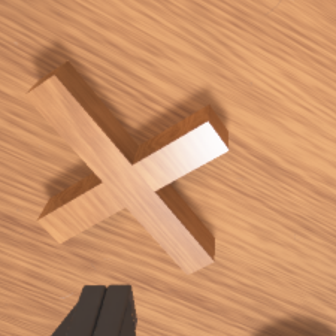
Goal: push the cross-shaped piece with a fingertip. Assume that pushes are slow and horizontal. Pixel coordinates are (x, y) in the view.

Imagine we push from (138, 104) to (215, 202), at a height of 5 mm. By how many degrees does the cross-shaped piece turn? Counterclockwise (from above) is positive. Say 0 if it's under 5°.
-47
